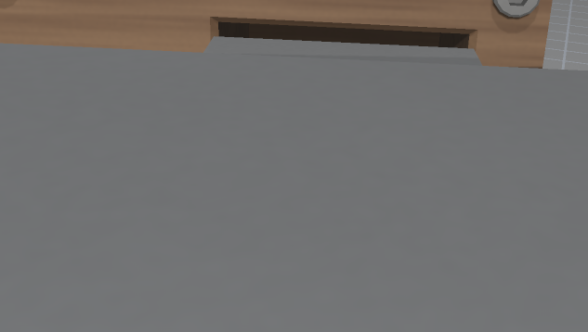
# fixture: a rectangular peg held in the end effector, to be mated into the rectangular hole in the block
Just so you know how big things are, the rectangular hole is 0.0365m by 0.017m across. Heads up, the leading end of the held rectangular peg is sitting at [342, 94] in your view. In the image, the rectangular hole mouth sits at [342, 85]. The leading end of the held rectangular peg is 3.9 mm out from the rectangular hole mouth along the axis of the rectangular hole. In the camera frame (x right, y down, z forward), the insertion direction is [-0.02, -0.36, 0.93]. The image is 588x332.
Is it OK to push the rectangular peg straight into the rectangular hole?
Yes. It's lined up and straight, so guide it straight in.
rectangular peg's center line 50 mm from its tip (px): [332, 311]
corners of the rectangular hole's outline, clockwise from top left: [217, 23], [470, 35], [459, 142], [219, 132]
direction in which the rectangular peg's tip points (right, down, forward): [-0.02, -0.36, 0.93]
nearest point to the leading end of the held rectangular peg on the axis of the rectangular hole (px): [341, 94]
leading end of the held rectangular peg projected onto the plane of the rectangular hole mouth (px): [342, 85]
